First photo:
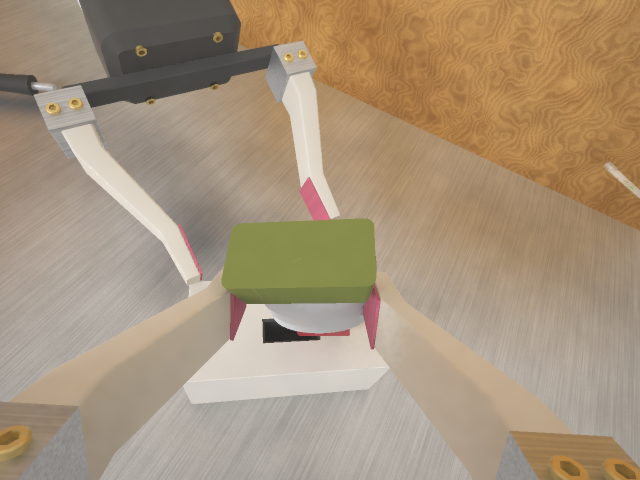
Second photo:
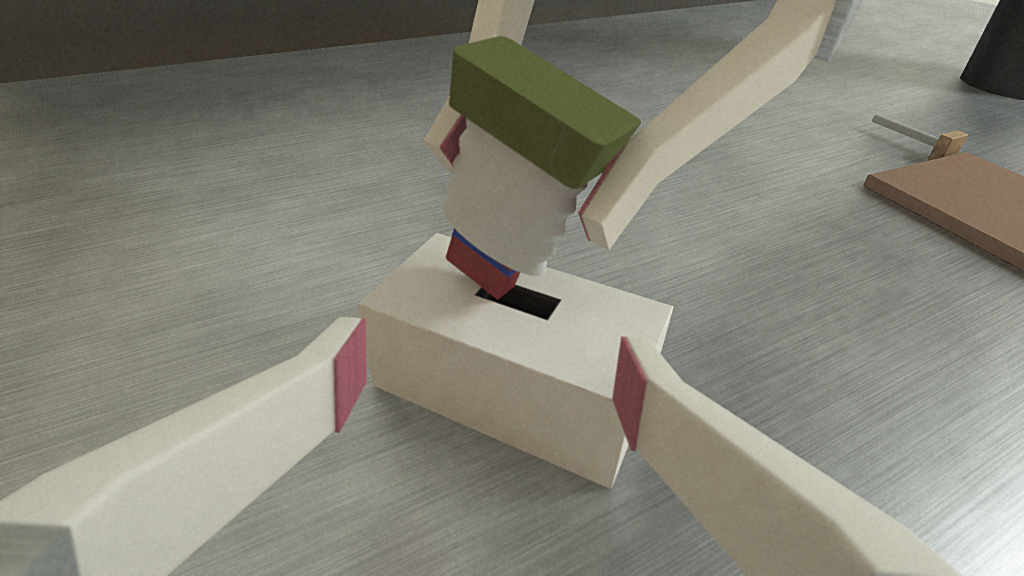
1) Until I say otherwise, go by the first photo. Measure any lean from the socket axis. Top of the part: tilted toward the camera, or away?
Toward

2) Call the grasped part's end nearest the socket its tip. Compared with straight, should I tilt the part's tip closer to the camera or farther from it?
Closer to the camera.

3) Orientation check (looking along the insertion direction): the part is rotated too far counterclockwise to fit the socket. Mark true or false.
False

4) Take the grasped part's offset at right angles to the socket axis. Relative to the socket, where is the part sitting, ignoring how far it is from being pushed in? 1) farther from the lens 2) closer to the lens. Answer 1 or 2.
1

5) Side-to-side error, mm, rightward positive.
13.2 mm

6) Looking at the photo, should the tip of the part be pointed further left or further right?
It should be pointed further left.
